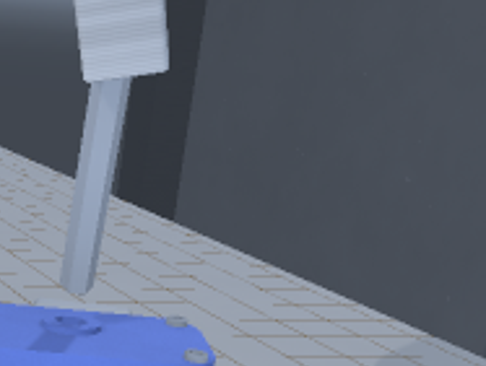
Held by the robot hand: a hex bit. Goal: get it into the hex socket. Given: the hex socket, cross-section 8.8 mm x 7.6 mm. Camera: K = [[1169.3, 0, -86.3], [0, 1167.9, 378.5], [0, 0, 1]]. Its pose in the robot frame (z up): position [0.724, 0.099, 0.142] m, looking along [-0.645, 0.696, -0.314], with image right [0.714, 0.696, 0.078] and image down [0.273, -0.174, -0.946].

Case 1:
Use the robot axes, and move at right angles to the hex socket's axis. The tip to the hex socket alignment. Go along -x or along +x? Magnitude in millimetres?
-x, 1 mm
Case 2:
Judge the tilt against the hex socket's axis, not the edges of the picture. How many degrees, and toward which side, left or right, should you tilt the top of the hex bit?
2 degrees, left
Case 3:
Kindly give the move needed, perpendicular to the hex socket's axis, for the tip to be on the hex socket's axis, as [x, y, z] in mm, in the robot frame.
[-0.5, 0.6, 0.0]
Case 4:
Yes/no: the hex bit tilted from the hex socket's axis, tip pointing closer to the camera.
No
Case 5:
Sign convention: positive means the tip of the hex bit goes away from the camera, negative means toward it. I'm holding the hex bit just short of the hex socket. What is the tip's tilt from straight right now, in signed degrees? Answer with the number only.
21
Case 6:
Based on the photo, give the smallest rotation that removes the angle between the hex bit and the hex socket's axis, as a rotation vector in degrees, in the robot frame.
[-16, -14, 0]
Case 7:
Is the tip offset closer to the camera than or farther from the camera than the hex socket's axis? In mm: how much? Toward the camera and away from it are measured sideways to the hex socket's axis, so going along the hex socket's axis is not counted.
Unclear from this view: somewhere between 7 mm closer and 4 mm farther. A closer look or another angle would help.
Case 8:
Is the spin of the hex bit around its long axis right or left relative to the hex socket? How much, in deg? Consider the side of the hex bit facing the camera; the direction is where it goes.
Can't tell exactly from this view: probably between 7° left and 29° right. I'd look again from closer, or from another side.
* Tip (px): (75, 286)
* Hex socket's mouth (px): (71, 320)
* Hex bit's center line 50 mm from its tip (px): (107, 99)
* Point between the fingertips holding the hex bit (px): (123, 48)
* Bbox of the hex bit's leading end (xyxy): [62, 278, 89, 294]
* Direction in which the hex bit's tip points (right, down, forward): [-0.05, 0.77, 0.64]
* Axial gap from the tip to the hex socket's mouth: 9 mm
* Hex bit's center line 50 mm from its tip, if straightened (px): (101, 78)
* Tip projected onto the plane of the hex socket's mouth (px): (71, 321)
